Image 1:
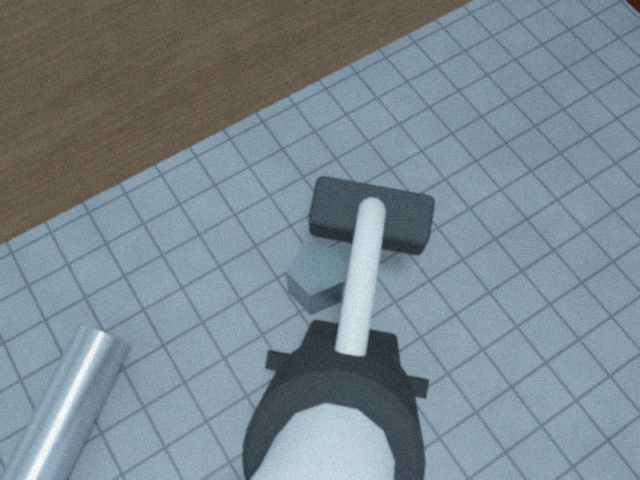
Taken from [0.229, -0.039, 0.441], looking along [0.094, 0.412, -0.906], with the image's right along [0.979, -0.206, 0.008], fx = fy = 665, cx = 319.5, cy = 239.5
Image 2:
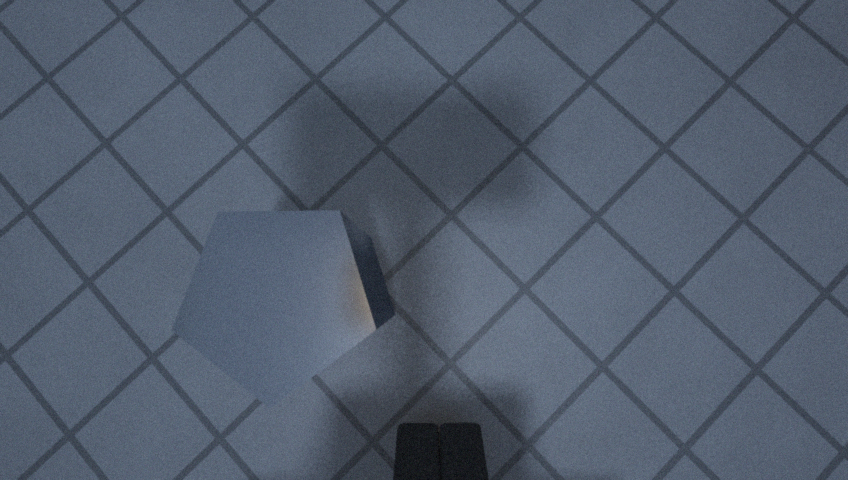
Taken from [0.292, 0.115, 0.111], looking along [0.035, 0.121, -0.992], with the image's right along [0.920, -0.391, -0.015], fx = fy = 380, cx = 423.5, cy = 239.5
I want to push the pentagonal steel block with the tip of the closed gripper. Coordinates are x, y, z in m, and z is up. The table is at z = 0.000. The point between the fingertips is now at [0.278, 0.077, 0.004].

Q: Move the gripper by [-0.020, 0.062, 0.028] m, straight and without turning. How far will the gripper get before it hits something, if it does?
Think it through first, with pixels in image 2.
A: Path of the gripper's tip: [438, 439] to [237, 242]
Height above the table: 0.004 m to 0.033 m
After 0.025 m, a finger hits the pentagonal steel block at [333, 361].
Answer: About 0.025 m
